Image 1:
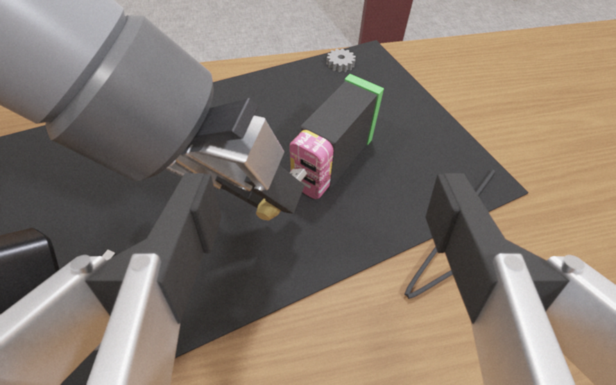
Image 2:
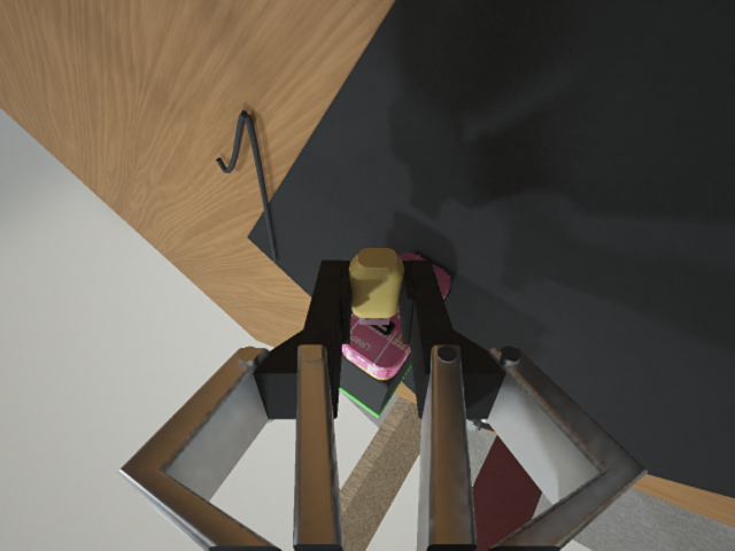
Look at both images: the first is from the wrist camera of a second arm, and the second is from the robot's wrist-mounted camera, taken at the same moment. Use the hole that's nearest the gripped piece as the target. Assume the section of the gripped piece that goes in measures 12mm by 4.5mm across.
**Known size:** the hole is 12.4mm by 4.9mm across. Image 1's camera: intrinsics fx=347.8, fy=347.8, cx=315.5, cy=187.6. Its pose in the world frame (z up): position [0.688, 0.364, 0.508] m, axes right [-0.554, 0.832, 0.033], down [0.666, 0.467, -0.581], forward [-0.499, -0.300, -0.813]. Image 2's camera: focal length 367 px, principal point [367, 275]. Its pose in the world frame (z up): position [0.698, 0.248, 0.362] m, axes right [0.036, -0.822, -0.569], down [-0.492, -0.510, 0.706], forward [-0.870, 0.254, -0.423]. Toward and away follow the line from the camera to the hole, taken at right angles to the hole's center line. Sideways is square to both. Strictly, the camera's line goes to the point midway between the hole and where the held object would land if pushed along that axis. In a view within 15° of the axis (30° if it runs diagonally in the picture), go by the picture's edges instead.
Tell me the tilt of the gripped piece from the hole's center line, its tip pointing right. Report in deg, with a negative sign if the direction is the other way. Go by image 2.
2
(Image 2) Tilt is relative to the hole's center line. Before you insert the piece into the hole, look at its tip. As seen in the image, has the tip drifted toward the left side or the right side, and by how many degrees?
The right side, 2 degrees
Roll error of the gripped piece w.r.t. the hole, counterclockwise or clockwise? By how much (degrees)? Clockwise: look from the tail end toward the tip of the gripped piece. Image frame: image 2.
Counterclockwise, 35°
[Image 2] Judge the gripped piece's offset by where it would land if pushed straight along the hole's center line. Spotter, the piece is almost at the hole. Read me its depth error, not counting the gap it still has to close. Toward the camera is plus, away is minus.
+3.8 mm
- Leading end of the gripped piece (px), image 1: [299, 171]
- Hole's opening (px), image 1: [308, 165]
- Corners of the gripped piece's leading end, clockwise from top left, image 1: [292, 168], [304, 168], [307, 173], [295, 173]
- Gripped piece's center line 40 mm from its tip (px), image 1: [267, 211]
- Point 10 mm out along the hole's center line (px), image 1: [300, 174]
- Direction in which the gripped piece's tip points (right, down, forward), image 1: [0.52, -0.69, 0.51]
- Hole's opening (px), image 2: [378, 321]
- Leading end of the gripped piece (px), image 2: [374, 319]
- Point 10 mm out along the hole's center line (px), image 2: [379, 312]
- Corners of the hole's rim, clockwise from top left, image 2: [369, 309], [393, 325], [387, 334], [363, 318]
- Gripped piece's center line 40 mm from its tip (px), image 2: [376, 266]
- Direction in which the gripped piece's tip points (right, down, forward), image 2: [-0.01, 0.52, 0.86]
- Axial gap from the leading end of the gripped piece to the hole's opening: 10.6 mm
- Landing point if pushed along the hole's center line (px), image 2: [372, 329]
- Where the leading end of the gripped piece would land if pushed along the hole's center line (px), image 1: [308, 161]
